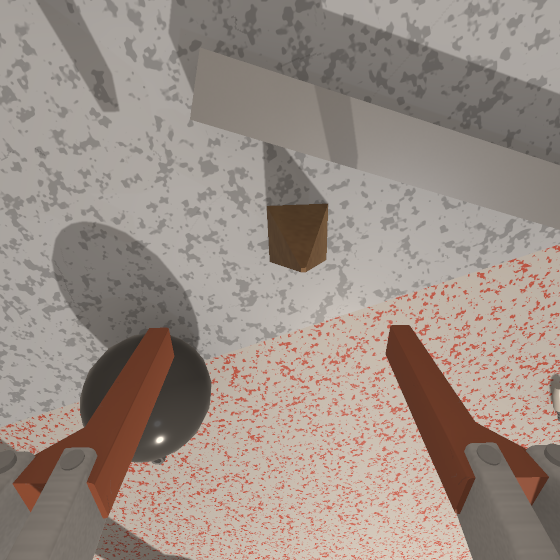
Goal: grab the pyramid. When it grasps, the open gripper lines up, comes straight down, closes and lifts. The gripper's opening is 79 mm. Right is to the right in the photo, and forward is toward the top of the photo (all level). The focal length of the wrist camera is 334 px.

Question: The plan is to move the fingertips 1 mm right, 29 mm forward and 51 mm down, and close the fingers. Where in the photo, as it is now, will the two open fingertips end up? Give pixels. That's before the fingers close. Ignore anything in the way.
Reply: [194, 222] and [366, 221]

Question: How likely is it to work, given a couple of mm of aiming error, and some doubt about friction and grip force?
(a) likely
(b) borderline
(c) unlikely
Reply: b

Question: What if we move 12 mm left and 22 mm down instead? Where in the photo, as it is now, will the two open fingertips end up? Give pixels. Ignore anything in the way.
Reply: [157, 310] and [343, 308]

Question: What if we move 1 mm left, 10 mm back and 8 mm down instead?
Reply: [177, 348] and [374, 346]

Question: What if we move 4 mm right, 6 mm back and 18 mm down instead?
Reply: [194, 326] and [382, 324]
